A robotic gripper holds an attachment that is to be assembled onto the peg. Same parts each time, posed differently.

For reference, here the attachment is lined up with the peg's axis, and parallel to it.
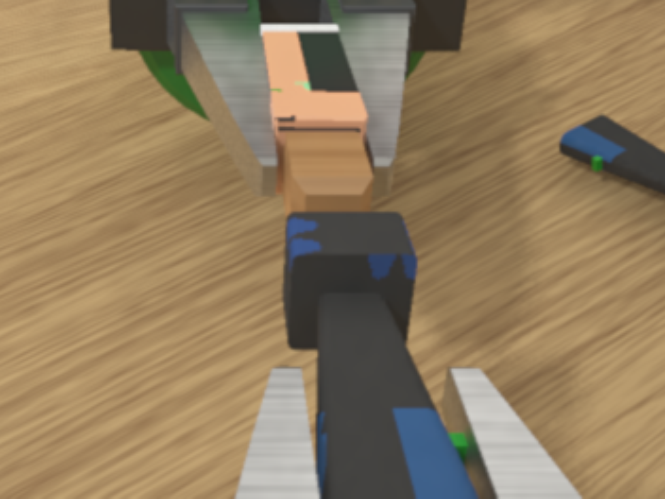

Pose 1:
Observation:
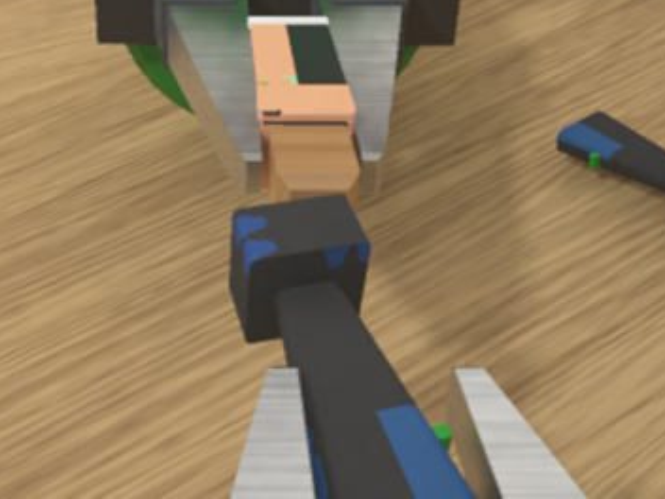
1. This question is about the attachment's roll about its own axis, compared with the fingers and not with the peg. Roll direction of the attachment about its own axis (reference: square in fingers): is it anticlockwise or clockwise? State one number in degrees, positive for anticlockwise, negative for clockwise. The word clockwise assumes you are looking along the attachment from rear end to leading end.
-0.9
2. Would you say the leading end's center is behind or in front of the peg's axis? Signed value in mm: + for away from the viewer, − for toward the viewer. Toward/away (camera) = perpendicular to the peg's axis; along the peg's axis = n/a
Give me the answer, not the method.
-1.1
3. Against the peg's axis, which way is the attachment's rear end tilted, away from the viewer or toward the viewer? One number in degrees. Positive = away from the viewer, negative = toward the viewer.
10.3
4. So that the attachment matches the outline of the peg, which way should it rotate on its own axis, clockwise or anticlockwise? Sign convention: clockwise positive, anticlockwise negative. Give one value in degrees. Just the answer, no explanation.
0.0

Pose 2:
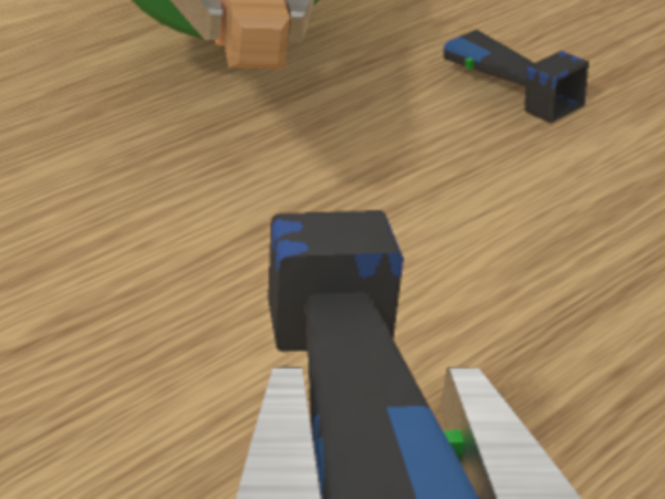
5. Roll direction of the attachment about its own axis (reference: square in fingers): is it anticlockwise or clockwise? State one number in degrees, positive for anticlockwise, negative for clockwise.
0.0
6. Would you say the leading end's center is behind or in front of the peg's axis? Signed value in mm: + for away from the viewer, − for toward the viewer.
2.6
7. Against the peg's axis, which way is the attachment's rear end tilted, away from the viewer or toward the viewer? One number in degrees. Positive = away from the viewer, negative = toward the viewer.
0.0
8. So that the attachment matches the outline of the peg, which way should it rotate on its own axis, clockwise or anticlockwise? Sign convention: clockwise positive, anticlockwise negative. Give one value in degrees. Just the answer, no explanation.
3.2

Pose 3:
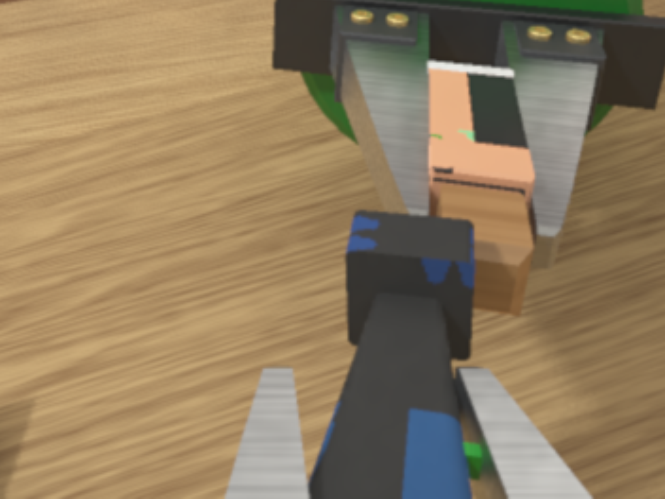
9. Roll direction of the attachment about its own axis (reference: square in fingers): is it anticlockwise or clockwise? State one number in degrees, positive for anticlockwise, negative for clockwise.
5.5
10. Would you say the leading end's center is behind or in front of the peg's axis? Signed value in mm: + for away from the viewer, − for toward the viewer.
-4.6
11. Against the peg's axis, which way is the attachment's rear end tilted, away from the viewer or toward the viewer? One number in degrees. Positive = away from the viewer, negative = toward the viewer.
0.1
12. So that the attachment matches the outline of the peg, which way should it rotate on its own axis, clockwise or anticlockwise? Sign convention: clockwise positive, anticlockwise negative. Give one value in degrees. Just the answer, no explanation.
5.4
